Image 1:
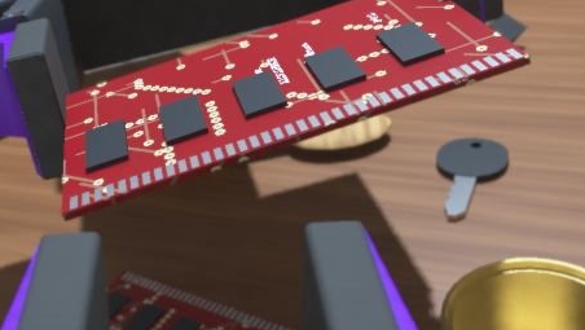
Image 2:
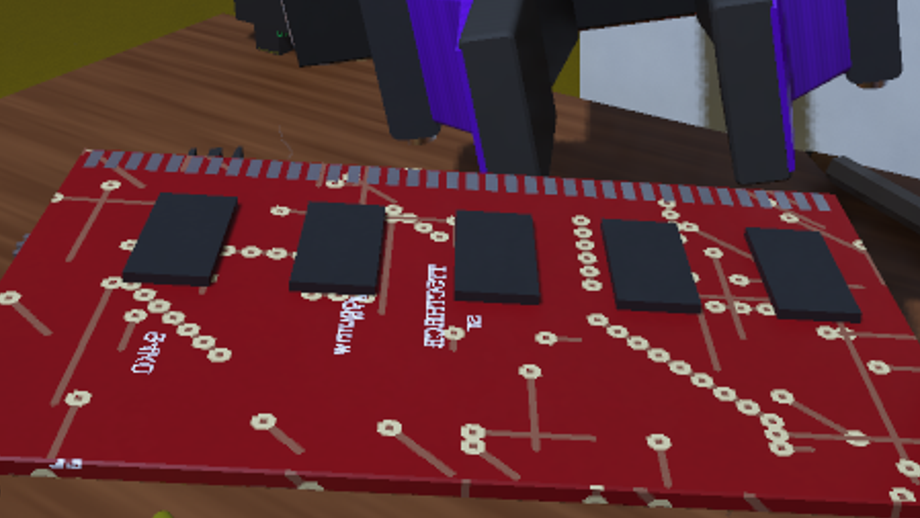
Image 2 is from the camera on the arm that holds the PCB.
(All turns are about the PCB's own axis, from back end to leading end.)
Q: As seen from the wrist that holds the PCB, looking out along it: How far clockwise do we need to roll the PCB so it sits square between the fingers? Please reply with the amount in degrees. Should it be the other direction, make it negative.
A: -5.7
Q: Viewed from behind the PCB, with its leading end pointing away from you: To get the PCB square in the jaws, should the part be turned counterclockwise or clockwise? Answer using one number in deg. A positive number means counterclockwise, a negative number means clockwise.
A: 5.7
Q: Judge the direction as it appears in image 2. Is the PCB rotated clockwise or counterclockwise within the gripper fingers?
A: clockwise
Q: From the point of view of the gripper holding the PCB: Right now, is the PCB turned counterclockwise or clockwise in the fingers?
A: clockwise
